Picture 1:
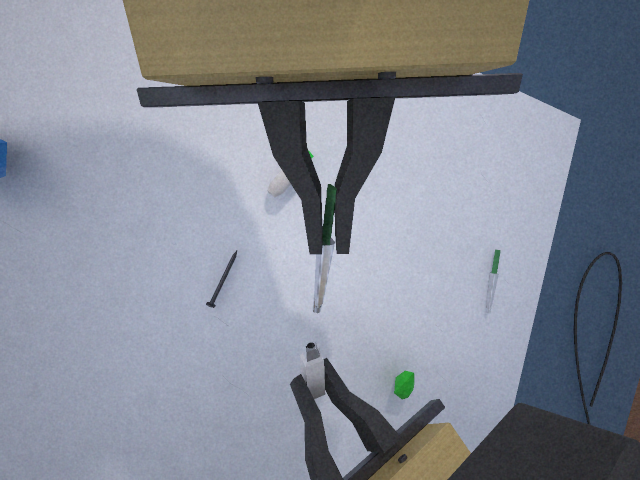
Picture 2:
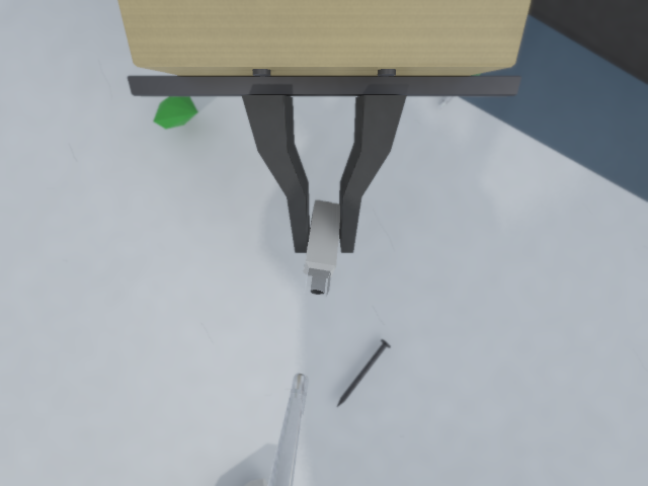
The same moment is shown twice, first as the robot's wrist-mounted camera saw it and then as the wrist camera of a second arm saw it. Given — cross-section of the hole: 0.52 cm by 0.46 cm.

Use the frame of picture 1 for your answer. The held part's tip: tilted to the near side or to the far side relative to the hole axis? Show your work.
Tip at [317, 311]
50 mm back along its center line: [327, 226]
If it were straight, that would be at [313, 220]
The difference has a component of 5.4 px to the near side
At about 0.86 px/mm, that's 5.4 / 0.86 = 6.3 mm
Its back end leans asin(6.3 / 50) = 7° that way, so its tip points to the far side
So: Far side

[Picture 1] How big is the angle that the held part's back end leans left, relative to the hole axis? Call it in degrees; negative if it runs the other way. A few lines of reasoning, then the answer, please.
Tip at [317, 311]
50 mm back along its center line: [327, 226]
If it were straight, that would be at [313, 220]
The difference has a component of 13.5 px right
At about 2.31 px/mm, that's 13.5 / 2.31 = 5.8 mm
Its back end leans asin(5.8 / 50) = 7° that way, so its tip points left
So: -7

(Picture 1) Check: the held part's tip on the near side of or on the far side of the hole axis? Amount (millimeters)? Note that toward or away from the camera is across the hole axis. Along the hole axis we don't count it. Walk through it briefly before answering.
Picture 1: tip at [317, 311], hole at [310, 345]
Picture 2: tip at [300, 375], hole at [316, 292]
Let g be the gap along the axis, d the offset away from picture 1's camera, and s the offset to the right in picture 1
s ≈ 4.5 mm
In picture 1 it looks 16.3 mm out along the axis: 0.7 g + 0.71 d - 0.01 s = 16.3
In picture 2 it looks 24.0 mm out along the axis: 0.93 g + 0.34 d - 0.16 s = 24.0
Solving: g = 28.4 mm, d = -5.0 mm
So: Near side, 5.0 mm

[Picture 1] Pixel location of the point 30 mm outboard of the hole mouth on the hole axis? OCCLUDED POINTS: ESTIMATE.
[308, 302]

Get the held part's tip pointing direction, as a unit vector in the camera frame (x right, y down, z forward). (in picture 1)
[-0.09, 0.85, 0.52]

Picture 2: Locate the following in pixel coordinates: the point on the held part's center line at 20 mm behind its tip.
[284, 461]

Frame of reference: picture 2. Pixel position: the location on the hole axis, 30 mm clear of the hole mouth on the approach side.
[305, 383]

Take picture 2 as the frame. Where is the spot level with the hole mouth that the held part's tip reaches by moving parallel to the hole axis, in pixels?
[312, 284]

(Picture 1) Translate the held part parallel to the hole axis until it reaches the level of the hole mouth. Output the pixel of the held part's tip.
[319, 352]
